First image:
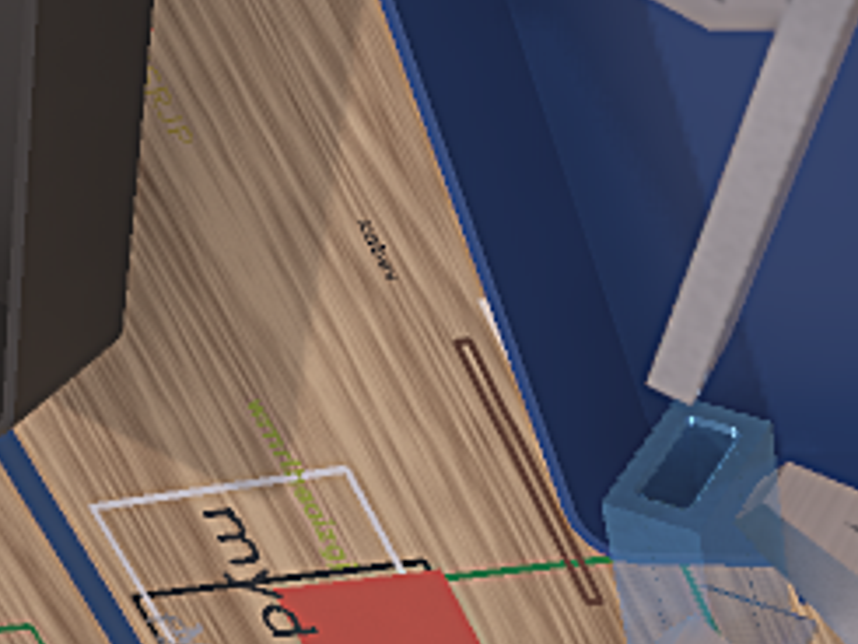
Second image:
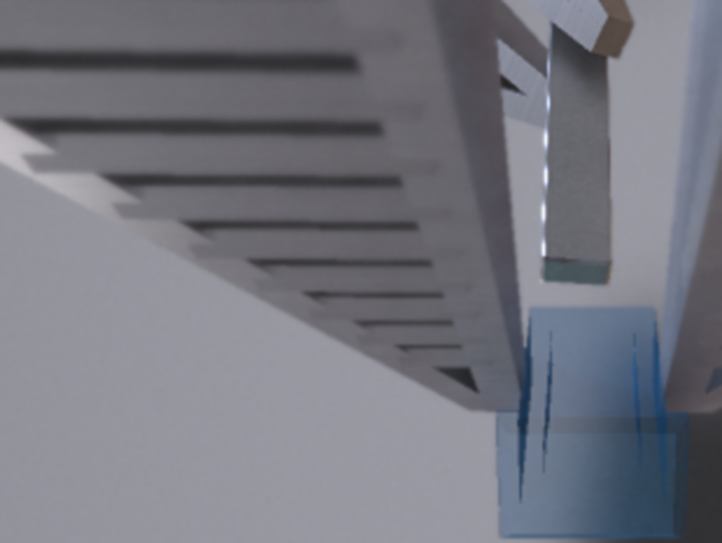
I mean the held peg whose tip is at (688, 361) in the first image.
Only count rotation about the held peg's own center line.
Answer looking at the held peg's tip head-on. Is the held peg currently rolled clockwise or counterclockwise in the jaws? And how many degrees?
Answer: 20° counterclockwise
